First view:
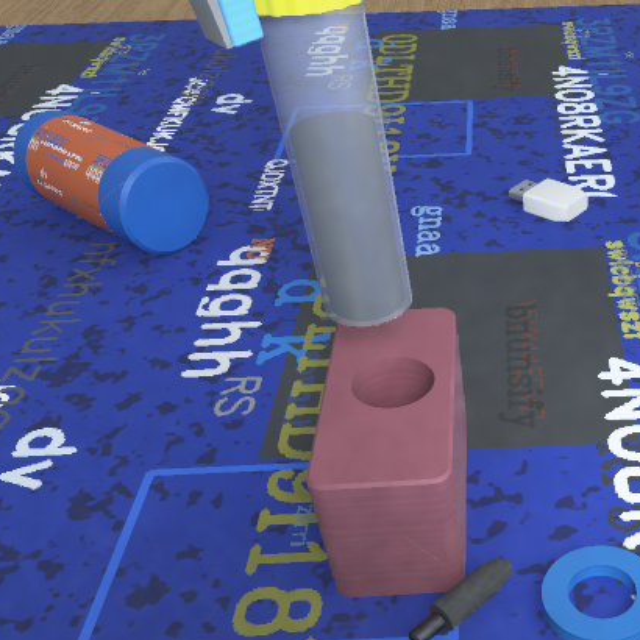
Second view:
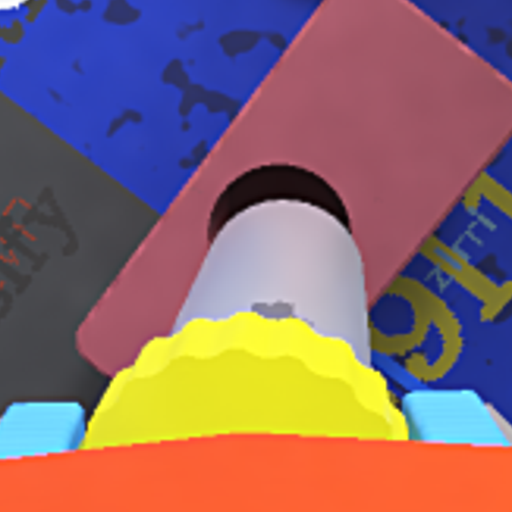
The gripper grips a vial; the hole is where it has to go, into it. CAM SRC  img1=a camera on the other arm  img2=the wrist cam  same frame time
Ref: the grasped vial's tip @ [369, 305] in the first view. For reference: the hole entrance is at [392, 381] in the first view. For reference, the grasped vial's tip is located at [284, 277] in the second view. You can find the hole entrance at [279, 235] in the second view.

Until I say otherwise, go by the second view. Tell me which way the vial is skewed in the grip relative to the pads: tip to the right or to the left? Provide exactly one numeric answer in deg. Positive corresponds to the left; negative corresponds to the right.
-5
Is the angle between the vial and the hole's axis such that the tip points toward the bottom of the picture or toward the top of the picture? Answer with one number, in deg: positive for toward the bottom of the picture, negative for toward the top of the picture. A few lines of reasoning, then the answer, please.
Tip at [284, 277]
50 mm back along its center line: [267, 371]
If it were straight, that would be at [264, 357]
The difference has a component of 13.8 px toward the bottom of the picture
At about 8.01 px/mm, that's 13.8 / 8.01 = 1.7 mm
Its tail end leans asin(1.7 / 50) = 2° that way, so its tip points toward the top of the picture
Answer: -2
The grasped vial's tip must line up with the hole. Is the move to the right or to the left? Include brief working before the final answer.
Tip at [284, 277], hole at [279, 235]
Gap along the axis ≈ 27.3 mm
Pushed straight in, it lands at [291, 247]
Its miss has a component of 12.2 px to the right
Scale that way ≈ 5.59 px/mm
Offset = 12.2 / 5.59 = 2.2 mm
Answer: left
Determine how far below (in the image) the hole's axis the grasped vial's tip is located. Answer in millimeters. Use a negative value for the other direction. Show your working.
Tip at [284, 277], hole at [279, 235]
Gap along the axis ≈ 27.3 mm
Pushed straight in, it lands at [291, 247]
Its miss has a component of 12.0 px toward the bottom of the picture
Scale that way ≈ 5.5 px/mm
Offset = 12.0 / 5.5 = 2.2 mm
Answer: 2.2
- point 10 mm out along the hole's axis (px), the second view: [276, 245]
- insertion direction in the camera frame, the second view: [0.09, -0.25, 0.97]
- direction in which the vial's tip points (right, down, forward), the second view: [0.08, -0.28, 0.96]
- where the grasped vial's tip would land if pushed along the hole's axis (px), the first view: [383, 381]
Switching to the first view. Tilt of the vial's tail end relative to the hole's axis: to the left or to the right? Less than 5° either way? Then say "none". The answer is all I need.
none
